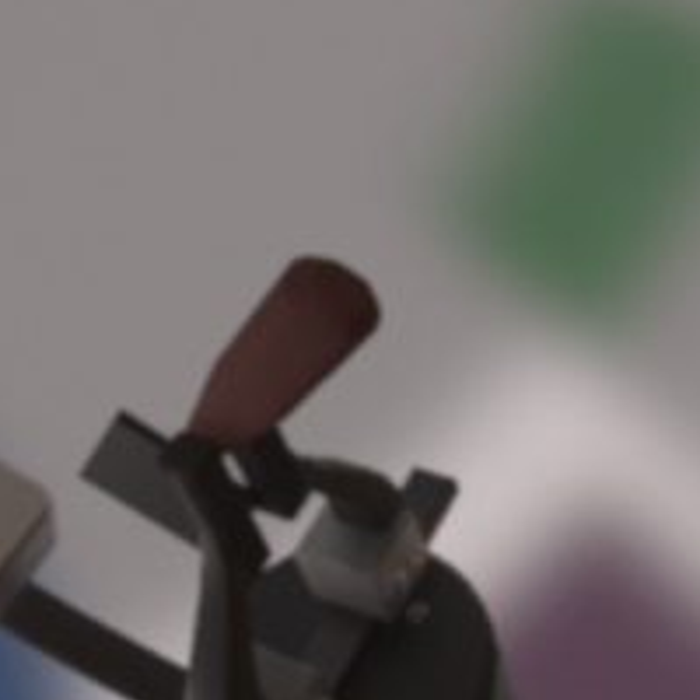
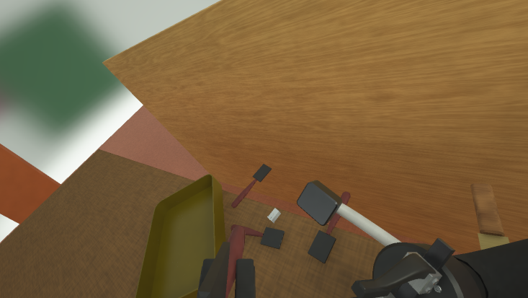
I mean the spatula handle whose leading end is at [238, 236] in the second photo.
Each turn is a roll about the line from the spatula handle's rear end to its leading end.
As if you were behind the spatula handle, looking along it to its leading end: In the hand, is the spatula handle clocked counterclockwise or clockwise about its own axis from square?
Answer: Clockwise
